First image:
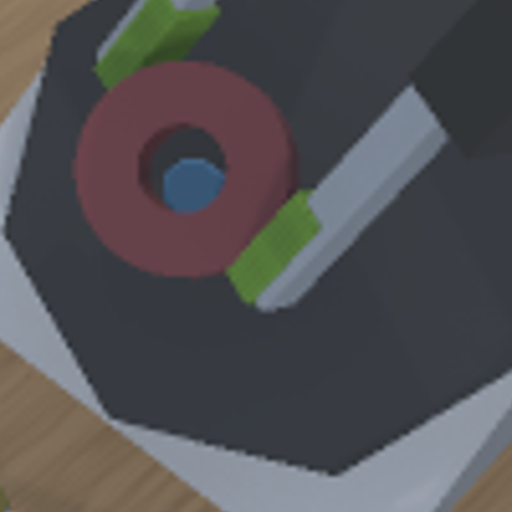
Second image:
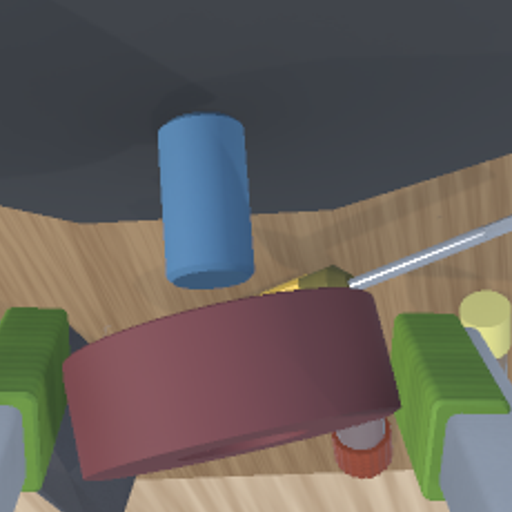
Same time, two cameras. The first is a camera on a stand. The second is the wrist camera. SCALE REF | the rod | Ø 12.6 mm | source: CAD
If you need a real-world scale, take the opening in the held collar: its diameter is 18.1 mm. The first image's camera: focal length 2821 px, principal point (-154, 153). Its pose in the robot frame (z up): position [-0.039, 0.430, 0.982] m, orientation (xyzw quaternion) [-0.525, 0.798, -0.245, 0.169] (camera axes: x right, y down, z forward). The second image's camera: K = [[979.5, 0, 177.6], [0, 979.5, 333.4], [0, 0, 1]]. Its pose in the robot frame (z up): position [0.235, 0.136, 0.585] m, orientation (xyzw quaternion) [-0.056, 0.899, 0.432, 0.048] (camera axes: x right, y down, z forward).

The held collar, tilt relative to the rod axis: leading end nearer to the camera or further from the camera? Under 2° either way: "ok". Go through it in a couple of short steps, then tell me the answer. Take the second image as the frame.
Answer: If it were straight, the held collar would be seen about 80° from end-on
It's seen about 80° from end-on
Its tail end leans 80 - 80 = 0°
So: ok
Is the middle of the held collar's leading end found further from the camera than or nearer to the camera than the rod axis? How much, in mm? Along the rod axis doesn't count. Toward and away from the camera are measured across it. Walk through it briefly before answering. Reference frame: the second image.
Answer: The second image: leading end at (217, 335), rod at (211, 280)
The first image: leading end at (193, 172), rod at (191, 187)
Let g be the gap along the axis, d the offset away from the second image's camera, and s the offset to the right in the second image
s ≈ 0.3 mm
In the second image it looks 7.6 mm out along the axis: 0.97 g + 0.24 d = 7.6
In the first image it looks -2.8 mm across the axis (down is positive): 0.95 d + 0.32 s = -2.8
Solving: g = 8.6 mm, d = -3.0 mm
So: 3.0 mm nearer
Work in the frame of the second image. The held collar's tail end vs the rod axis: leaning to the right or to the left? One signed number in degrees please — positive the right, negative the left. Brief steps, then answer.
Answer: Leading end at (217, 335)
10 mm back along its center line: (233, 406)
If it were straight, that would be at (222, 408)
The difference has a component of 11.3 px to the right
At about 7.39 px/mm, that's 11.3 / 7.39 = 1.5 mm
Its tail end leans asin(1.5 / 10) = 9° that way, so its leading end points to the left
So: 9
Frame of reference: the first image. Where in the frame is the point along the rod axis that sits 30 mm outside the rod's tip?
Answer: (154, 161)
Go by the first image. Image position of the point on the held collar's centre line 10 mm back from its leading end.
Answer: (186, 169)
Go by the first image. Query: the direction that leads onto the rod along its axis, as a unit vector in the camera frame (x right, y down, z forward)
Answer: [0.35, 0.18, 0.92]
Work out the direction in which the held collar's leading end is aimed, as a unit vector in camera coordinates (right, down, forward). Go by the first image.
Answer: [0.28, 0.06, 0.96]
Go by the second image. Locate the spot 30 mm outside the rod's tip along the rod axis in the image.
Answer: (225, 493)
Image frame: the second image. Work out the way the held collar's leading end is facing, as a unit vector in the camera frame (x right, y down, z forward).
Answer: [-0.21, -0.96, 0.18]
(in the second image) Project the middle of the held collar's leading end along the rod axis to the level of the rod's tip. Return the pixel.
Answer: (212, 274)
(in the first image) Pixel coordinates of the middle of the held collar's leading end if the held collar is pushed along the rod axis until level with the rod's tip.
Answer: (203, 179)
